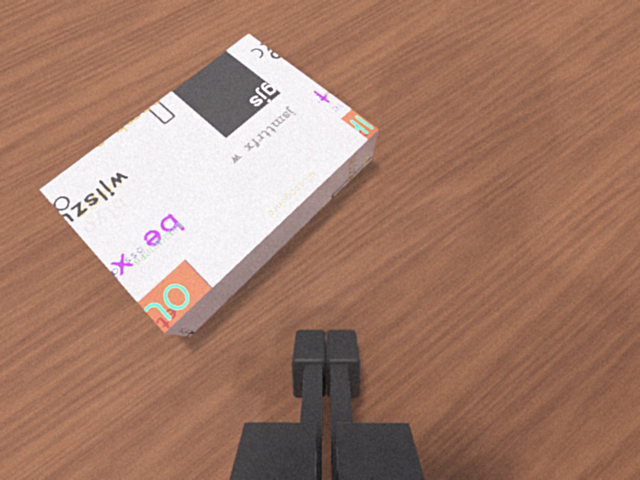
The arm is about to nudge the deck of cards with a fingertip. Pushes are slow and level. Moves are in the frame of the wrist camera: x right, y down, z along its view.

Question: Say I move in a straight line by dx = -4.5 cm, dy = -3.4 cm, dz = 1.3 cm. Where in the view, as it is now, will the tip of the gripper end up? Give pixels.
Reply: [201, 243]

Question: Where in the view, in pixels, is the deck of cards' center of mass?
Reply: [221, 173]

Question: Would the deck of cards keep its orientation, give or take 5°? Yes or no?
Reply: No

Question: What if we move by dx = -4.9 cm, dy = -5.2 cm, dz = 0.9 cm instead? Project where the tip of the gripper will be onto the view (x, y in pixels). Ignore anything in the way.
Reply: [186, 191]

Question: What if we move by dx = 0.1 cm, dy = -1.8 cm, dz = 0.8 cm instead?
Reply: [327, 286]

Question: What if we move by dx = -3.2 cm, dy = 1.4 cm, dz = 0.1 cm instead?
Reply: [229, 389]
